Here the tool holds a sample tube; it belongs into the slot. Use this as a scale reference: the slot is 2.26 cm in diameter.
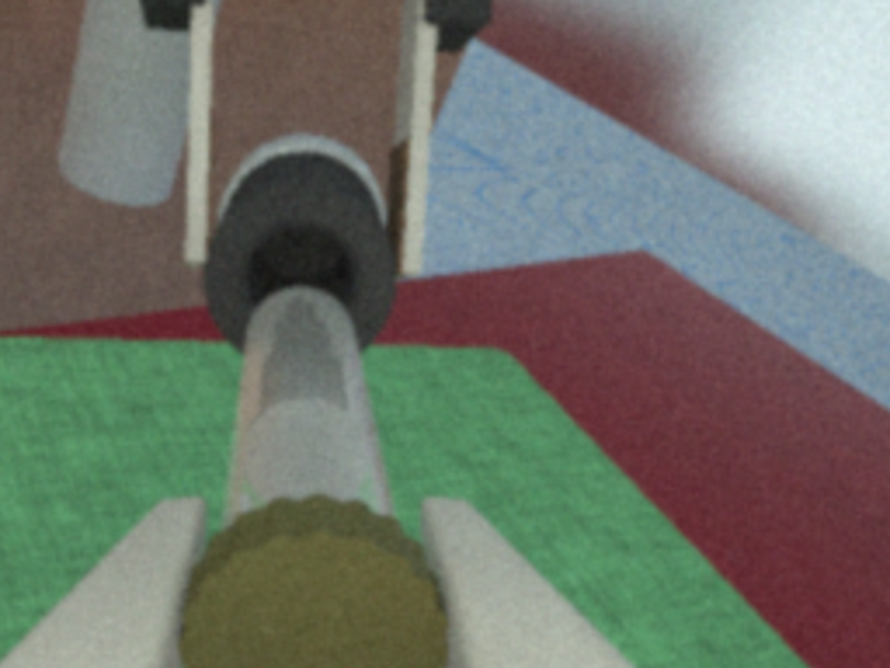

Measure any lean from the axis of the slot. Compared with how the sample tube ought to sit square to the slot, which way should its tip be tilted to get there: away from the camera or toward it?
Toward it

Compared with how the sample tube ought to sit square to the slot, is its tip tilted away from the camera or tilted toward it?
Away from the camera

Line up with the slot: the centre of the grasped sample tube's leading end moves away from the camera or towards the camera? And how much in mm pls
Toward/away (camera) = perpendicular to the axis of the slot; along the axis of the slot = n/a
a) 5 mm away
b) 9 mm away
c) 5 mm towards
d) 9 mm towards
d

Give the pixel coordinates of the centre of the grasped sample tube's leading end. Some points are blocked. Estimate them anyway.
(300, 339)

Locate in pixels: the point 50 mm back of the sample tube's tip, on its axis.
(304, 433)

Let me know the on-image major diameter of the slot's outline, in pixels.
109 px

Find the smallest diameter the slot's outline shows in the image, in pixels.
106 px

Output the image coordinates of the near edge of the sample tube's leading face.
(302, 291)

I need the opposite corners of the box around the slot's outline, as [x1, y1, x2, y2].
[245, 229, 354, 335]

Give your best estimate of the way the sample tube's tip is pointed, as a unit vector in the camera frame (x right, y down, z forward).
[-0.03, -0.40, 0.92]

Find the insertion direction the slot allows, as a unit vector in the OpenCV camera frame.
[0.00, -0.42, 0.91]

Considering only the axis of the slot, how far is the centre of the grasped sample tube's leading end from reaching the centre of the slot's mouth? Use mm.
Hard to tell at this size: roughly 0 to 15 mm. A closer look would settle it.

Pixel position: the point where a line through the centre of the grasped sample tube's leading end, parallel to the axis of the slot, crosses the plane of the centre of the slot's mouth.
(301, 327)
